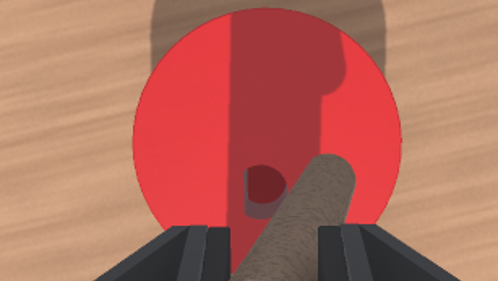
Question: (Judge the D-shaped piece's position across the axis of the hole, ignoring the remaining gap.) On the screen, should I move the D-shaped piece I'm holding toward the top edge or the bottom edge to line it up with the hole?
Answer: bottom
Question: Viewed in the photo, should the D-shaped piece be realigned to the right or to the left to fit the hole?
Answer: Left
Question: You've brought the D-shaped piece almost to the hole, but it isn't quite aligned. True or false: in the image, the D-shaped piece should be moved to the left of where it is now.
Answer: True
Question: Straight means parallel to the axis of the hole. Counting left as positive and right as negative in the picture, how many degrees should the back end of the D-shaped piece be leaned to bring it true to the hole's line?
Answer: -7°
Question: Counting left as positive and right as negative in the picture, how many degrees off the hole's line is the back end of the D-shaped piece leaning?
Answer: 7°
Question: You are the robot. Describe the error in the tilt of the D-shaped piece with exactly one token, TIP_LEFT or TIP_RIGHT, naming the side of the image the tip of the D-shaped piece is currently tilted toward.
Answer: TIP_RIGHT
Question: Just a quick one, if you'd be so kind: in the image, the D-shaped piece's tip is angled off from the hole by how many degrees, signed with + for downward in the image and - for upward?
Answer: -3°
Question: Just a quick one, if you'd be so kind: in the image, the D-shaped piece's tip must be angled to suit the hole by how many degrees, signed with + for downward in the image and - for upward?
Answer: +3°
